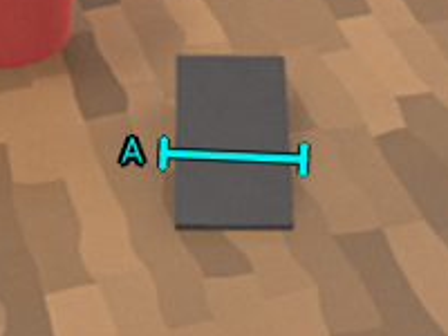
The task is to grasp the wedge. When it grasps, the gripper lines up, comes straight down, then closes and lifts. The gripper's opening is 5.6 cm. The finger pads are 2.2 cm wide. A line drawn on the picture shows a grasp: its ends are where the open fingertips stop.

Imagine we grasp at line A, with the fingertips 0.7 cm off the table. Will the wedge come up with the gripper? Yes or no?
Yes
